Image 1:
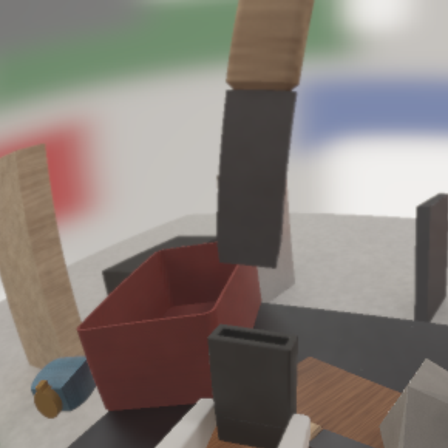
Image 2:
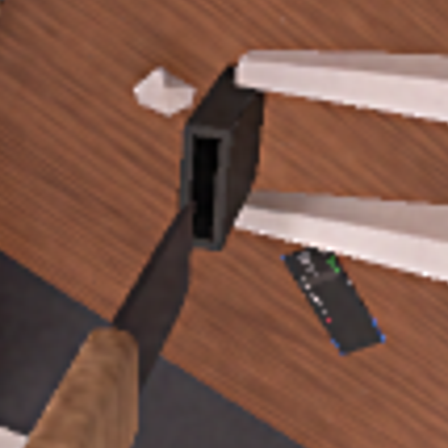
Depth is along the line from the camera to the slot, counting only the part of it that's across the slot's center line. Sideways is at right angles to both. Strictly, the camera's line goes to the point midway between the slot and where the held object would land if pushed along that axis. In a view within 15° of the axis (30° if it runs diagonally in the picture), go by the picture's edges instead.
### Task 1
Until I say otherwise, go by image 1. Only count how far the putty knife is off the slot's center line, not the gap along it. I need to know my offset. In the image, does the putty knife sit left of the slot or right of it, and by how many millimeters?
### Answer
Left of it, 1.6 mm

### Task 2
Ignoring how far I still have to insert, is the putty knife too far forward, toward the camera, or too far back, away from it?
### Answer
It's too far forward.

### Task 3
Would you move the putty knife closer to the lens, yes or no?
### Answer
No

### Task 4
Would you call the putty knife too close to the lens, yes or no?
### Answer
Yes
